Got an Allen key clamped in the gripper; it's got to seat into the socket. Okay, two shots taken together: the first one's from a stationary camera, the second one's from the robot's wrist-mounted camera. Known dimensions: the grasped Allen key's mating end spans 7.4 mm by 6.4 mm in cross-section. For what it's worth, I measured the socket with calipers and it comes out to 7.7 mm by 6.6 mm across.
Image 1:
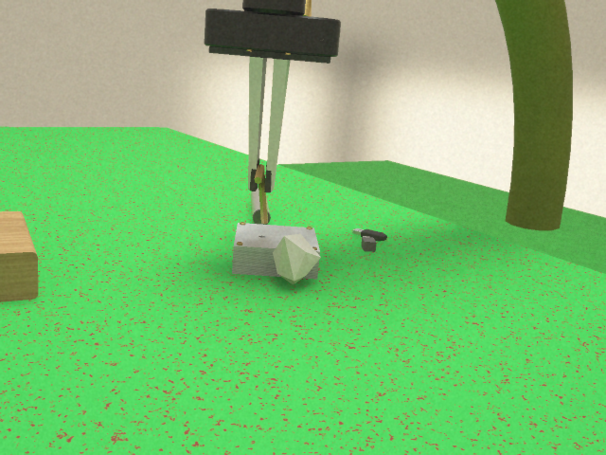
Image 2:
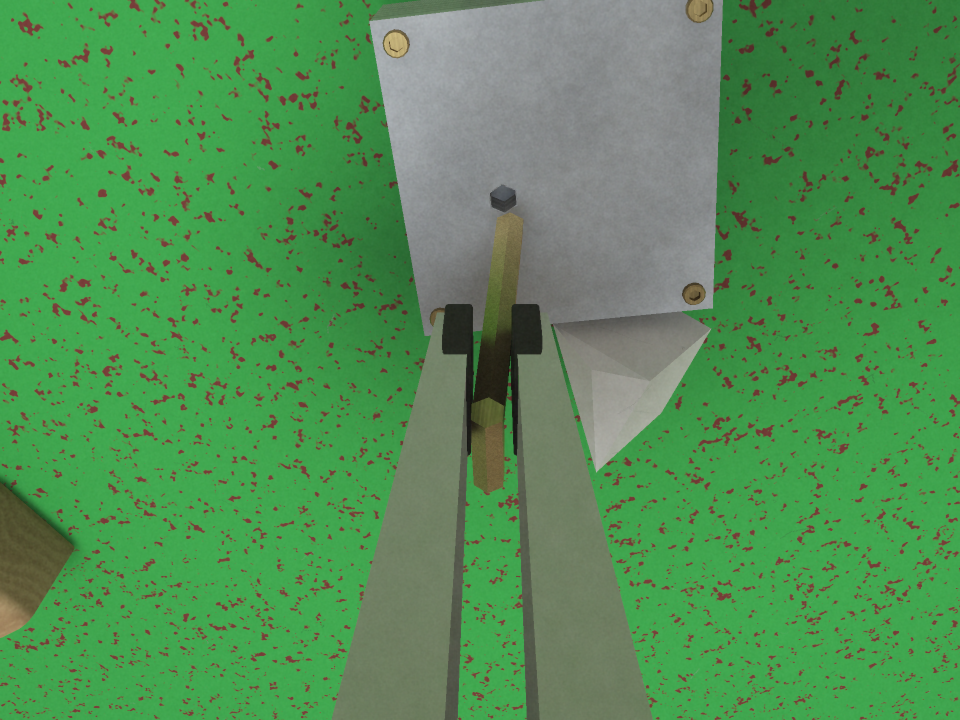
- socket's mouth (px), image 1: (262, 236)
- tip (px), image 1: (264, 222)
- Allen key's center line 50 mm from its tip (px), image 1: (261, 178)
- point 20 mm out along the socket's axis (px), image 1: (263, 217)
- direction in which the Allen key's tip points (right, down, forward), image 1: [0.03, 0.82, 0.57]
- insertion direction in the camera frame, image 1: [-0.08, 0.96, 0.26]
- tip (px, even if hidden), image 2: (510, 222)
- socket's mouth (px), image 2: (503, 199)
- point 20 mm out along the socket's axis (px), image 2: (504, 228)
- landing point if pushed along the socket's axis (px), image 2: (509, 201)
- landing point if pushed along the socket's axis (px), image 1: (263, 236)
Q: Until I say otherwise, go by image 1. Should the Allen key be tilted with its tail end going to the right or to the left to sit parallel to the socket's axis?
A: right
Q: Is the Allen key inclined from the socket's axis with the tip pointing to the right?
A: yes
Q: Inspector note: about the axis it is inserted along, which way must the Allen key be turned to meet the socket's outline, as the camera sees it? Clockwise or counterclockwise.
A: counterclockwise
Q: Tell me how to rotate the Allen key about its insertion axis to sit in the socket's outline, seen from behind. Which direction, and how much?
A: Counterclockwise, 6 degrees
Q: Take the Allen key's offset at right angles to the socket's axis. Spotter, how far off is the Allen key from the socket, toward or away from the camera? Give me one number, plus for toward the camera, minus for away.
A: +0.8 mm
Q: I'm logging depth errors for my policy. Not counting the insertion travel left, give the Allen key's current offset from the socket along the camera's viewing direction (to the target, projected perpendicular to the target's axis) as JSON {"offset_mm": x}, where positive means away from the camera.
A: {"offset_mm": -0.8}
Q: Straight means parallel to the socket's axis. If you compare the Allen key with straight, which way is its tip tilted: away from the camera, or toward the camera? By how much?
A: Away from the camera, 19 degrees
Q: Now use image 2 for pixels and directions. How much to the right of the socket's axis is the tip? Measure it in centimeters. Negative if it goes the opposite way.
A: 0.15
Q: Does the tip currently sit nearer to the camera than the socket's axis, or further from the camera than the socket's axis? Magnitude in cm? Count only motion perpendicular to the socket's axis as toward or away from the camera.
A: further, 0.07 cm
